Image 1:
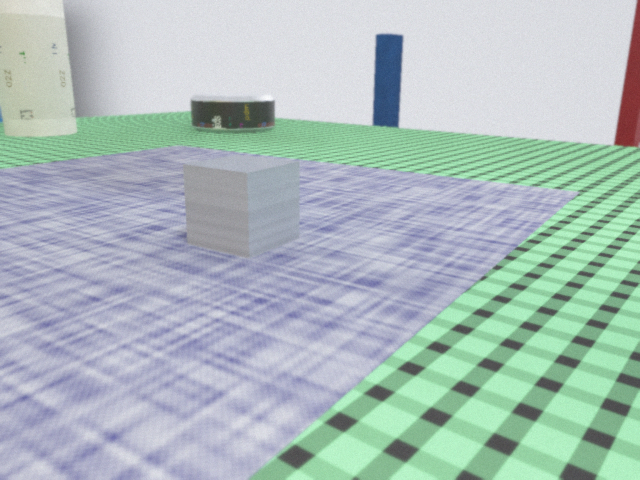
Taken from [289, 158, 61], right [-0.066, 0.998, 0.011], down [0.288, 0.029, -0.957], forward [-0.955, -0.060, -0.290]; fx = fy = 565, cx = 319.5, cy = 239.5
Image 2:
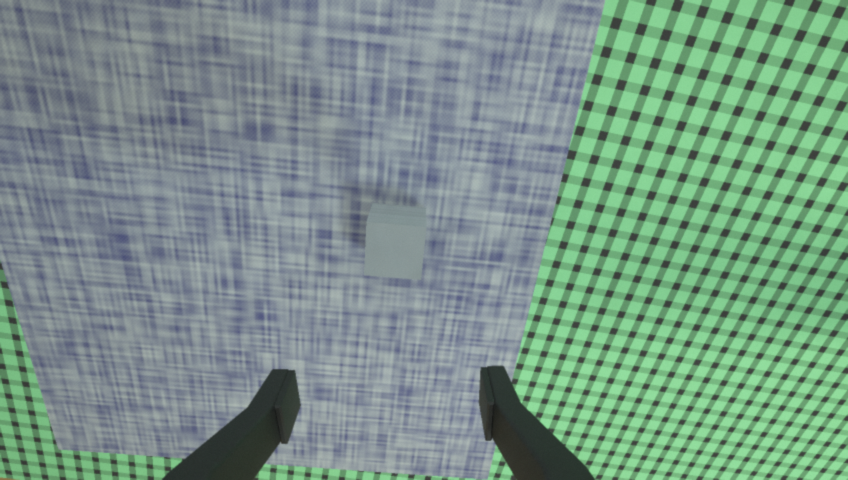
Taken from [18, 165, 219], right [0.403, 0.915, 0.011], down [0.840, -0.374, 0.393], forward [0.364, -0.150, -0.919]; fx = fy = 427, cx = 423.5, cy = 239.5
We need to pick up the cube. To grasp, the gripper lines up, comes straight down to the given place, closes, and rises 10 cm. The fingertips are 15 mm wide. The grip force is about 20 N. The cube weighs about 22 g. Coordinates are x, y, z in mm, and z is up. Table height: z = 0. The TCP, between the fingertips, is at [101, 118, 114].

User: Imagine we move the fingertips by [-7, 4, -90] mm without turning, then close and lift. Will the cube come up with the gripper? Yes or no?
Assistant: Yes

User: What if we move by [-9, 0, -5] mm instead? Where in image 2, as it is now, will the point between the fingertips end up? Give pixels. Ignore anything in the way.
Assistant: [377, 353]

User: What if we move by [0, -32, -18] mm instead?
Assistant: [313, 379]

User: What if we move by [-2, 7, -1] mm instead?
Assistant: [407, 372]

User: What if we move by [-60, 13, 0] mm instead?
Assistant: [335, 204]

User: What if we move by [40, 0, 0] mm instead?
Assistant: [438, 467]

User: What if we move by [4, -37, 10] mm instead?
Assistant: [284, 457]
